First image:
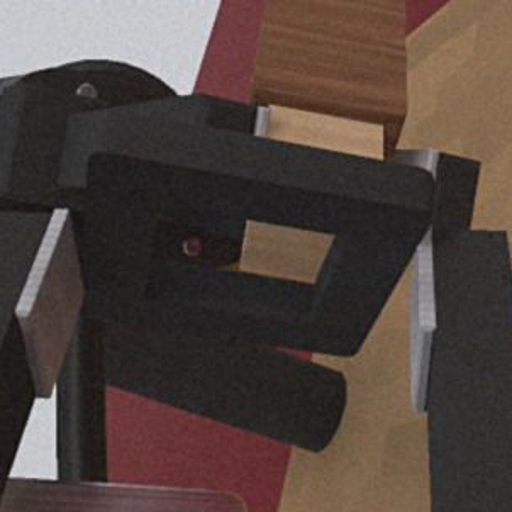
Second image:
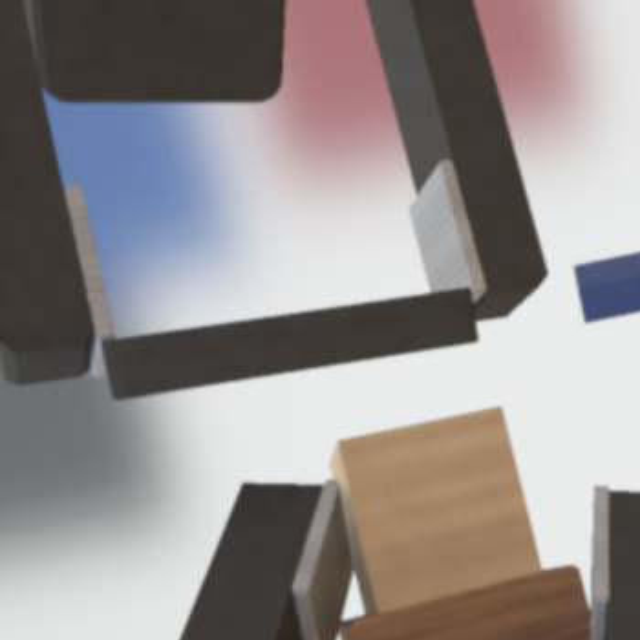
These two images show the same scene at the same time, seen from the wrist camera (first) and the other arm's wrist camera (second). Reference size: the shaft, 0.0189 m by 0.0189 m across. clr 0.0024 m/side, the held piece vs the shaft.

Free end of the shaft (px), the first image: (308, 238)
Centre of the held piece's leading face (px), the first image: (246, 227)
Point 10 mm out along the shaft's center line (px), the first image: (304, 285)
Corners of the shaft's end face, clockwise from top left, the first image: (257, 182), (382, 205), (355, 289), (239, 270)
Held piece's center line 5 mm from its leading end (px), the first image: (242, 259)
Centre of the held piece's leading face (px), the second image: (299, 367)
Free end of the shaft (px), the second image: (411, 435)
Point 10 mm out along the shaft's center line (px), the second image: (392, 355)
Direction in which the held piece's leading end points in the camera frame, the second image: [0.15, 0.98, 0.12]
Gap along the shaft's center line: 13.4 mm
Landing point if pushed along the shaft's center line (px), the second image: (322, 467)
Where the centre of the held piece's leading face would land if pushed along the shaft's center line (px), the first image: (256, 164)
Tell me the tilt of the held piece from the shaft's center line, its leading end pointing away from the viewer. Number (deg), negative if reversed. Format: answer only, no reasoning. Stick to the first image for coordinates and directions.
-13
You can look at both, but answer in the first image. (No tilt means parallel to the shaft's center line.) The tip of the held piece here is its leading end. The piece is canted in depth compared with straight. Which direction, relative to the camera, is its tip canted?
Toward the camera
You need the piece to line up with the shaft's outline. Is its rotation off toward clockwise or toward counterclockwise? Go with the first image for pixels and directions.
It's off toward clockwise.
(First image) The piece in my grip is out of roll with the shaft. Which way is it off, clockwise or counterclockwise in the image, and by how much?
Clockwise, by 2°.
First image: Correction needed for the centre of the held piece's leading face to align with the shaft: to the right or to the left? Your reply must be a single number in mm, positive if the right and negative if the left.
9.1
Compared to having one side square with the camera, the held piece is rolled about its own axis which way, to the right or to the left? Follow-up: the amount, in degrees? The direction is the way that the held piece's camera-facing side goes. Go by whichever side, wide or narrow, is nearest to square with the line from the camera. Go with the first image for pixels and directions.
Right, 5 degrees
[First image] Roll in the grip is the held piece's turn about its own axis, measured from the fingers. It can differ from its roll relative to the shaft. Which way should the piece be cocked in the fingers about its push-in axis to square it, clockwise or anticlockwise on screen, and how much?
anticlockwise, 13°
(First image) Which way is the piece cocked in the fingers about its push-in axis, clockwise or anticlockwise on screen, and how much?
clockwise, 13°
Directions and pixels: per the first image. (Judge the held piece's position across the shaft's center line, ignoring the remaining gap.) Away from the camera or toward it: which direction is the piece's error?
Toward the camera.
